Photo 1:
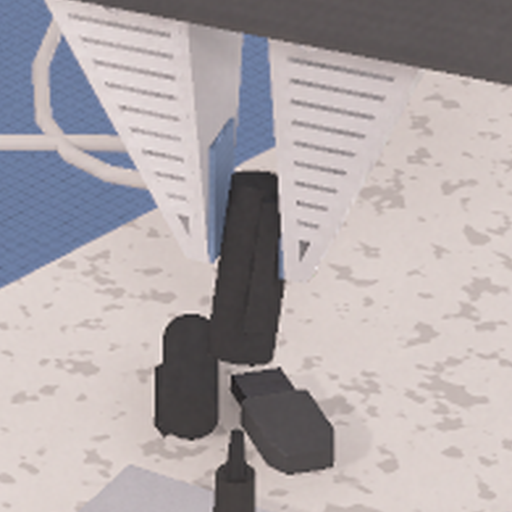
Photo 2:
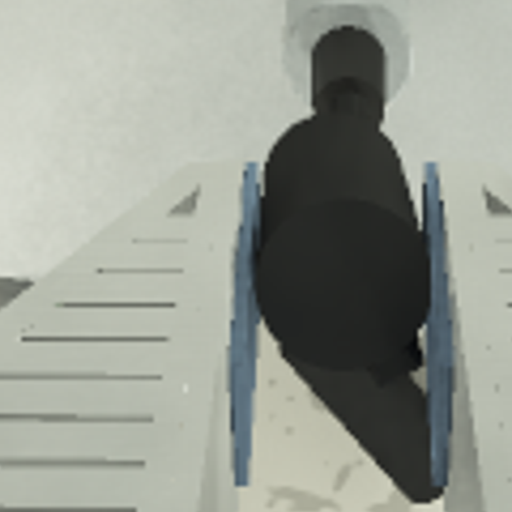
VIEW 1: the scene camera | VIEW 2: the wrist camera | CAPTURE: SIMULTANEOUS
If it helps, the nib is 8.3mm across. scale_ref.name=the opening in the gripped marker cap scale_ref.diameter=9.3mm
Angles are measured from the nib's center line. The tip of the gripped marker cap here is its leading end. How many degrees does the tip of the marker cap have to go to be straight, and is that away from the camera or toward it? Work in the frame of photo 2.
13.9°, toward the camera
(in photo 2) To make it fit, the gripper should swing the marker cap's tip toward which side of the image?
Right
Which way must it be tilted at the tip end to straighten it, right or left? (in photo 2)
right
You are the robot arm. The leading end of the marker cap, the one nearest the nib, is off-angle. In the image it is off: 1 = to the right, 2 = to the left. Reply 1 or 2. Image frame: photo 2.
2
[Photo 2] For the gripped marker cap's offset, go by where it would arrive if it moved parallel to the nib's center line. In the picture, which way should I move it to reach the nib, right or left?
right
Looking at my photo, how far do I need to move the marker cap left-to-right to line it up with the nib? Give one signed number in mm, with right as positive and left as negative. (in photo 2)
+1.5 mm
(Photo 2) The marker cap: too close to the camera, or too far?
Too close
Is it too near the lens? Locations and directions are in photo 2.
Yes
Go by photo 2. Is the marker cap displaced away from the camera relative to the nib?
No
